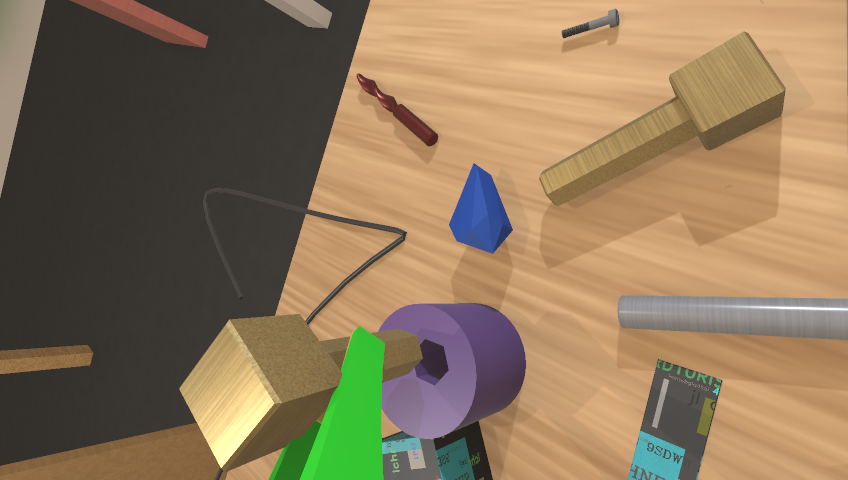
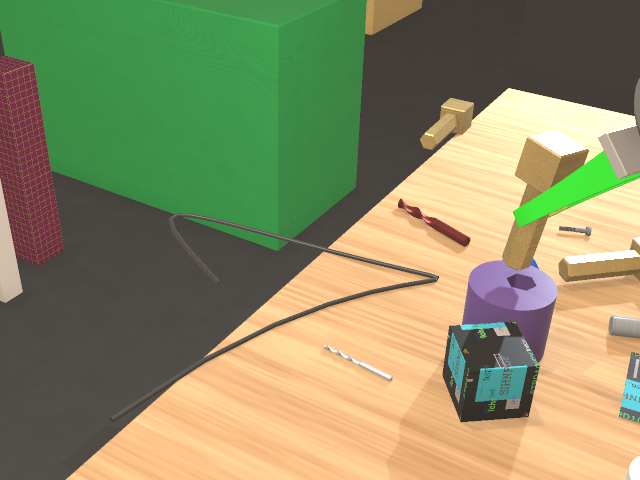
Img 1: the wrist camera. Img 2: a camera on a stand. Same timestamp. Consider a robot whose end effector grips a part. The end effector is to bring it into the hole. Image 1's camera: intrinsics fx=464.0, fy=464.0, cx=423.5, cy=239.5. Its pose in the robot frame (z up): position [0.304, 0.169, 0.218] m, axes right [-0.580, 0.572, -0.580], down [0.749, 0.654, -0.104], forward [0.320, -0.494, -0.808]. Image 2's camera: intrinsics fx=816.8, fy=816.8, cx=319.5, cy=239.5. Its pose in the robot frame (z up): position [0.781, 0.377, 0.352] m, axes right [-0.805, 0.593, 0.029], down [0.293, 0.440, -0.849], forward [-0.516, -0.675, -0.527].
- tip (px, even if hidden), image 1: (404, 350)
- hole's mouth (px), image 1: (429, 361)
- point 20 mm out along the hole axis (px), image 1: (401, 367)
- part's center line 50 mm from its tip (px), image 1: (327, 369)
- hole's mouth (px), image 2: (521, 282)
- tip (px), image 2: (515, 263)
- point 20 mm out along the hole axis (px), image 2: (526, 256)
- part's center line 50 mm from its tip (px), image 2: (538, 199)
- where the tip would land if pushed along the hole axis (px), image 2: (512, 276)
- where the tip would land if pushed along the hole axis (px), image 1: (419, 348)
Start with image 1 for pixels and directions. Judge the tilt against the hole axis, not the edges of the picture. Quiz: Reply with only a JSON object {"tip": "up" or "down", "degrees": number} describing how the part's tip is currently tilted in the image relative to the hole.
{"tip": "up", "degrees": 3}
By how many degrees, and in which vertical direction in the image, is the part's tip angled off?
3° up
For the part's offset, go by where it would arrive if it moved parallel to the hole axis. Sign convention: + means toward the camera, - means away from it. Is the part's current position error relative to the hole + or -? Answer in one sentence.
The error is -.
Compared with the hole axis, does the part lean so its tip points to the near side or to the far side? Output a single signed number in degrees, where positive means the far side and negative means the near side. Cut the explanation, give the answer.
7
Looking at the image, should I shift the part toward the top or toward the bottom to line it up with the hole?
Shift it toward the bottom of the image.
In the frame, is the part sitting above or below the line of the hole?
Above
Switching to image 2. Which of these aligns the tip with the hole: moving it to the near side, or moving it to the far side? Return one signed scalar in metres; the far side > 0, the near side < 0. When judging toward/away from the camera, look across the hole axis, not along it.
-0.0044
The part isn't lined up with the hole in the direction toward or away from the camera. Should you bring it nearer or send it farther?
Nearer
